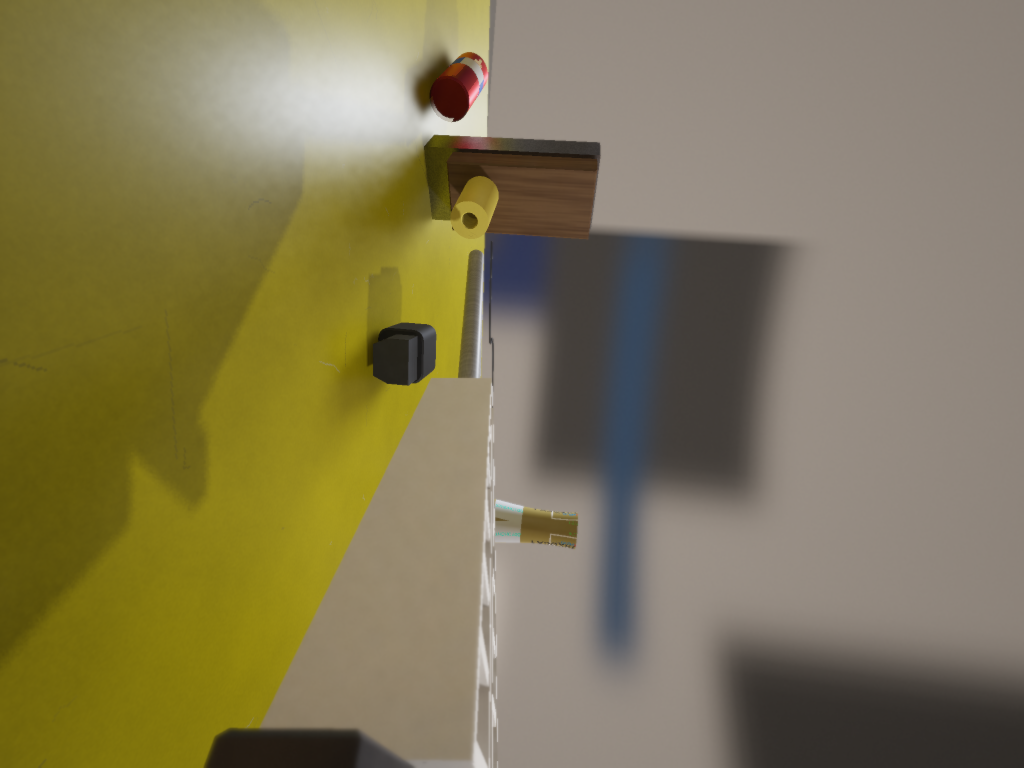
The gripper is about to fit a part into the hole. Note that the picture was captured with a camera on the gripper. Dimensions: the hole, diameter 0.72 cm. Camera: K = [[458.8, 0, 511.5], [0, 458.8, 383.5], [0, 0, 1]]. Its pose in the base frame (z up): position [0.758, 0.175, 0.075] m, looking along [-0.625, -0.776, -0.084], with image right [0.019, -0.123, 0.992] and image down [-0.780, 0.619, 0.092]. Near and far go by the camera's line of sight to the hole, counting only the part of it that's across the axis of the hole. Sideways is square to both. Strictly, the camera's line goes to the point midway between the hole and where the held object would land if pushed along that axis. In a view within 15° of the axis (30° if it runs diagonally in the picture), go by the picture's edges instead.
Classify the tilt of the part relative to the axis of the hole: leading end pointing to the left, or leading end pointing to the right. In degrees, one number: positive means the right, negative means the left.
-7
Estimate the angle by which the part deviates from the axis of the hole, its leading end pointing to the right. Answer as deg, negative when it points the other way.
-7
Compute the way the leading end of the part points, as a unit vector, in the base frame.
[0.01, -0.99, -0.16]
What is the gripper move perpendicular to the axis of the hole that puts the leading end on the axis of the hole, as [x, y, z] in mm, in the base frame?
[11.6, 0.9, -4.7]
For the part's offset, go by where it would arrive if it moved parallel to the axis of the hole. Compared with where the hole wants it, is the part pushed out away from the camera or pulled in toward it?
Pushed out
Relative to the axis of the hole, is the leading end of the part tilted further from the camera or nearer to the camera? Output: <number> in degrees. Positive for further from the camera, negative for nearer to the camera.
+7
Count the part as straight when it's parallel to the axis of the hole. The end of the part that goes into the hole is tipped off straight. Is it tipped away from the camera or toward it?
away
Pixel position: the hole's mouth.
x=469, y=220
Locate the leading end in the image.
x=476, y=256
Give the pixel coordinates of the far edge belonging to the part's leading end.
x=473, y=263
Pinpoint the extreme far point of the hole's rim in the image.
x=466, y=227
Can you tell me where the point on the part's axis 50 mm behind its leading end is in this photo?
x=472, y=314
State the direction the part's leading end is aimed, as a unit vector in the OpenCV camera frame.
[-0.04, -0.64, 0.77]
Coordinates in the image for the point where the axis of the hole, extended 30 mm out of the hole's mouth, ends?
x=455, y=251
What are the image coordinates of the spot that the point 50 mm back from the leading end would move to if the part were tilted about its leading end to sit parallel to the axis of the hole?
x=452, y=321
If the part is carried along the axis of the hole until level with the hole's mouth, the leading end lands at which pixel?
x=480, y=245
